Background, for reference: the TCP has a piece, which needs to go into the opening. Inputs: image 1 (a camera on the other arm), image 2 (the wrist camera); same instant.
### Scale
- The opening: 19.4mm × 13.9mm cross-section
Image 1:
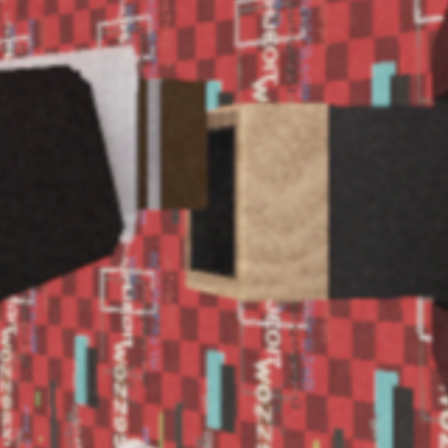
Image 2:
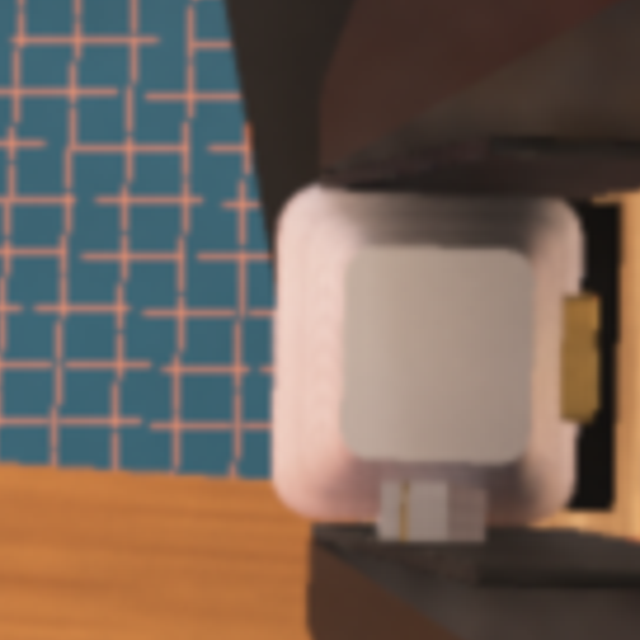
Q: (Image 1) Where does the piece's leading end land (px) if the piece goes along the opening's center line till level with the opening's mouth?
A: [211, 147]
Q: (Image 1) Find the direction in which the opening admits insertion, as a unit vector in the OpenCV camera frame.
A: [0.97, 0.00, 0.25]
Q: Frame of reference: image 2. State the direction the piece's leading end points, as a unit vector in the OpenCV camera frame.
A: [0.12, 0.00, 0.99]
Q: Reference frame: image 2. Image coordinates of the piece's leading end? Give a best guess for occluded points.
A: [423, 354]
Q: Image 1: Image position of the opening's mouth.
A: [211, 201]
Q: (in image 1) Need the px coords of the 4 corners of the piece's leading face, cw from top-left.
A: [169, 93], [207, 83], [206, 206], [169, 205]
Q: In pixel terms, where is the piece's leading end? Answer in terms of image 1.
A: [187, 147]
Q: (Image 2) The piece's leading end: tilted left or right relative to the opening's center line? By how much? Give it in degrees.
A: 0.4° right
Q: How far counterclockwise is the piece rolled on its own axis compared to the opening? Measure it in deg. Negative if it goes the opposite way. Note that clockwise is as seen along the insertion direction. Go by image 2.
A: 0.0
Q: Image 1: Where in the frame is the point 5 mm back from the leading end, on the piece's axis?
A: [135, 146]
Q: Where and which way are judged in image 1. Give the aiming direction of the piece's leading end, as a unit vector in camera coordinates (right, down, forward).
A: [0.97, 0.01, 0.25]
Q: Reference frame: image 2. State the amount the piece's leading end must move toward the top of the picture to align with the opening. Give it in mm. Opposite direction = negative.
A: 0
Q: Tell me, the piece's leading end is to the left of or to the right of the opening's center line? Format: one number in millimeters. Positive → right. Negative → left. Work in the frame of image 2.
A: -5
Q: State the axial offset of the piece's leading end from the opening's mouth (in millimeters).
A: 2
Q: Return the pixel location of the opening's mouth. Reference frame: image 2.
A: [505, 353]
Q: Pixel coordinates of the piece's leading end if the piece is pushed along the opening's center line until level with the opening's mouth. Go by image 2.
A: [422, 354]
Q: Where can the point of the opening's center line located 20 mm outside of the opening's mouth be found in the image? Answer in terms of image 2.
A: [525, 352]
